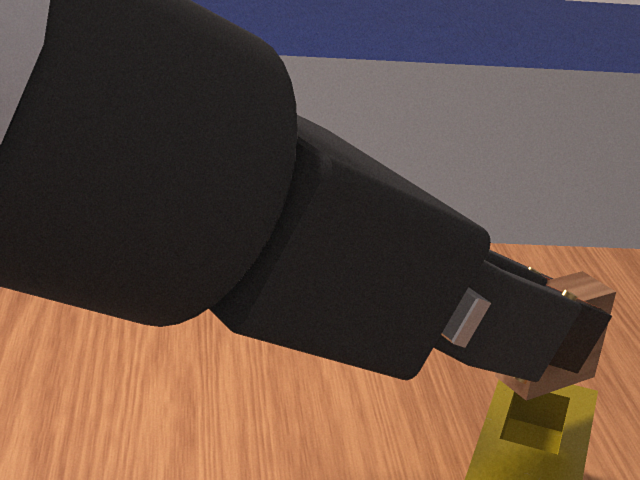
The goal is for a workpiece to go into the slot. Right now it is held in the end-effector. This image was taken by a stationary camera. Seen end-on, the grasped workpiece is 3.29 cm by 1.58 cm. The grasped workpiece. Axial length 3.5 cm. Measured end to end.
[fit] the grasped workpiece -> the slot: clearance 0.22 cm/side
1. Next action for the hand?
Turn the workpiece 38° counterclockwise, as seen from its rear end. Then slide it straight in.
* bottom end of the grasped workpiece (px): [545, 376]
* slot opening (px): [536, 417]
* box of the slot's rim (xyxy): [499, 384, 570, 454]
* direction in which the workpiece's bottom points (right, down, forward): [-0.10, 0.89, 0.44]
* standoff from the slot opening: 18 mm
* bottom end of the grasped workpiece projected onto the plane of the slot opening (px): [535, 419]
